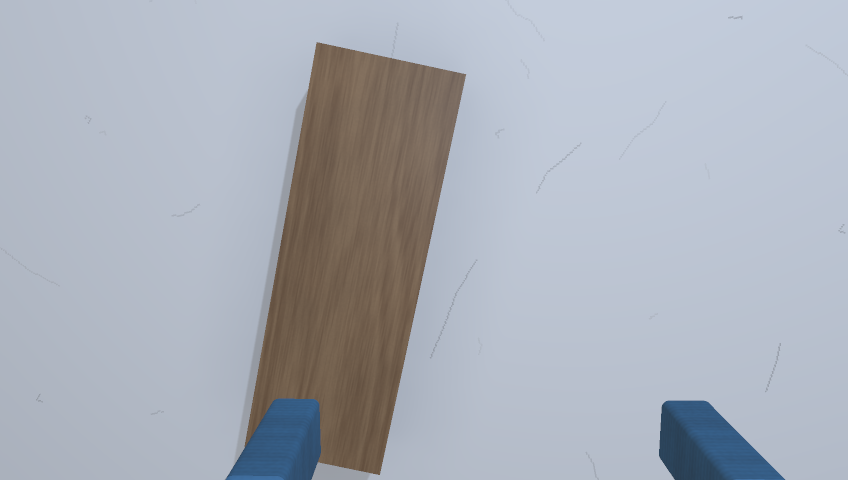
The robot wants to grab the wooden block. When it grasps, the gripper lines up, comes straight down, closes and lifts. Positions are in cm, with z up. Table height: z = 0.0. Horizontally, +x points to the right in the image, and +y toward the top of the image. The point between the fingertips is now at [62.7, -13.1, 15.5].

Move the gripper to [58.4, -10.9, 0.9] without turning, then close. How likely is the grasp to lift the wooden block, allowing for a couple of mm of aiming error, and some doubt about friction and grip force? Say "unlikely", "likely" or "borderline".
borderline

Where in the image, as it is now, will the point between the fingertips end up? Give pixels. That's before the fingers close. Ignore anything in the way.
[356, 217]
